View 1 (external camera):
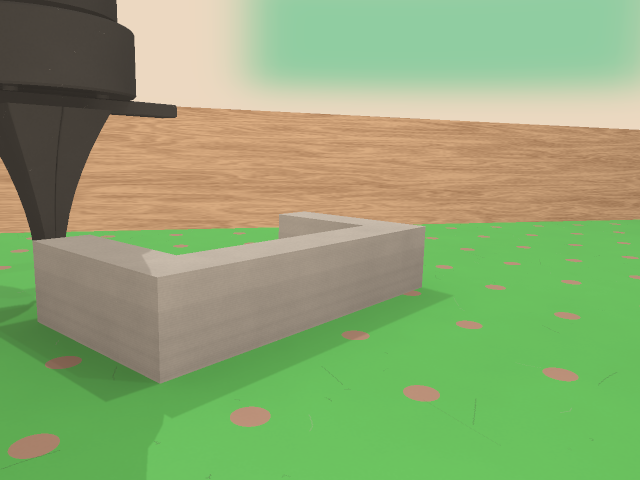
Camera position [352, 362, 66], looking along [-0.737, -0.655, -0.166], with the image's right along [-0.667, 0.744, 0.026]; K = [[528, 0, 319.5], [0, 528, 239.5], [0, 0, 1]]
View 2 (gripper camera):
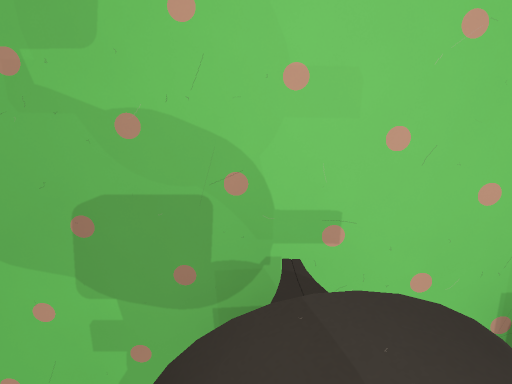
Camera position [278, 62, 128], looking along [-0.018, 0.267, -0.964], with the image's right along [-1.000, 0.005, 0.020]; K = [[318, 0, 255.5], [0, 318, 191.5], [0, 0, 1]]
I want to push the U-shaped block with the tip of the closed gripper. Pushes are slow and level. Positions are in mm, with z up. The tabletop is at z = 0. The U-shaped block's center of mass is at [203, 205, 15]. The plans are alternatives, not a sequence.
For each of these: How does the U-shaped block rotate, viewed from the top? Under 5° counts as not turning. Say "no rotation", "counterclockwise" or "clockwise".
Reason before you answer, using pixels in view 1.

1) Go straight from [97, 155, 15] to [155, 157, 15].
Center of mass: [276, 272]
Path: [344, 233] to [279, 244]
Looking along the push, its line passes 46 mm right of the center of mass.
Pushing on the right turns it counterclockwise.
Answer: counterclockwise

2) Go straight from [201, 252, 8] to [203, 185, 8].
Center of mass: [276, 272]
Path: [369, 313] to [244, 281]
The line of the push goes through the center of mass.
That leaves almost no lever to turn it.
Answer: no rotation

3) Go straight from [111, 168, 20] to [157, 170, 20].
Center of mass: [276, 272]
Path: [346, 231] to [294, 239]
Looking along the push, its line passes 33 mm right of the center of mass.
Pushing on the right turns it counterclockwise.
Answer: counterclockwise

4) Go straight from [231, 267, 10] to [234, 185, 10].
Center of mass: [276, 272]
Path: [351, 339] to [185, 289]
Looking along the push, its line passes 31 mm left of the center of mass.
Pushing on the left turns it clockwise.
Answer: clockwise

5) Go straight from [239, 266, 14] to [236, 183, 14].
Center of mass: [276, 272]
Path: [329, 330] to [178, 277]
Looking along the push, its line passes 34 mm left of the center of mass.
Pushing on the left turns it clockwise.
Answer: clockwise
